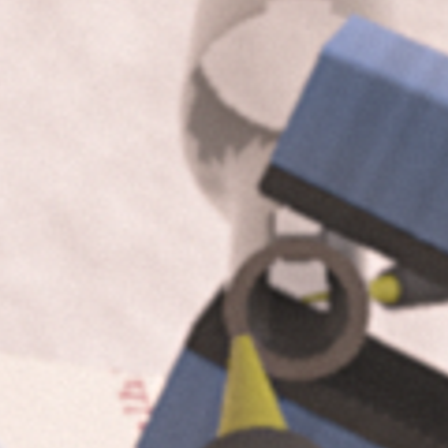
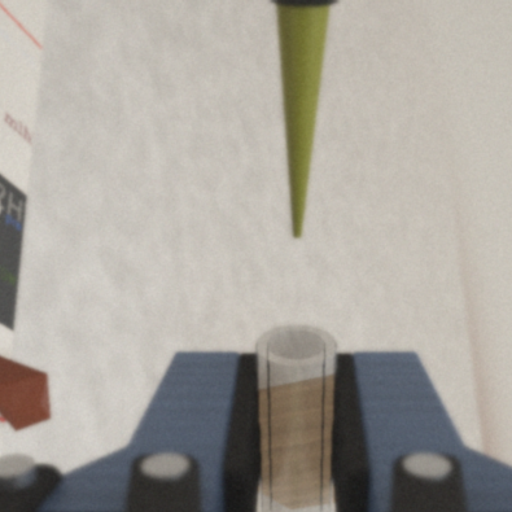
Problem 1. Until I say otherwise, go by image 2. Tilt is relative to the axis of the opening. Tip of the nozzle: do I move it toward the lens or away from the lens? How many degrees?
Toward the lens, 3°

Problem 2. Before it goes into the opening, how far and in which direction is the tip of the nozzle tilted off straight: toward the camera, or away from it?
3° away from the camera

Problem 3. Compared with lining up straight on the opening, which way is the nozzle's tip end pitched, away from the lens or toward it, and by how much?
Away from the lens, 3°

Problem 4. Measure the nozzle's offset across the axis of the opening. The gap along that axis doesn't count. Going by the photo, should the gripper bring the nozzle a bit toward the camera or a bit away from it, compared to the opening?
A bit toward the camera, 4.2 mm.

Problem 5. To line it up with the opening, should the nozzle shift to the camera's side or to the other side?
the camera's side
